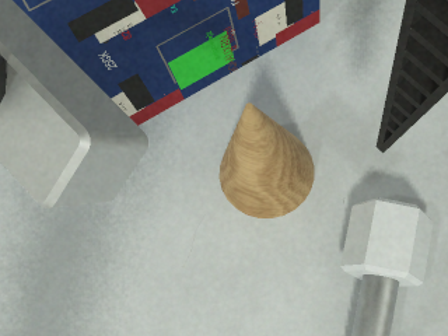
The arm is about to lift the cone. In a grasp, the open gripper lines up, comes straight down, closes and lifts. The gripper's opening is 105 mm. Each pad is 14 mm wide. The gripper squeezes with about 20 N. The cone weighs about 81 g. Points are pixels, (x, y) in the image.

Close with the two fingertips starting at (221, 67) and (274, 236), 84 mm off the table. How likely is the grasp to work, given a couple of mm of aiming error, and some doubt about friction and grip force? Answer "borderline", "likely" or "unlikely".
borderline
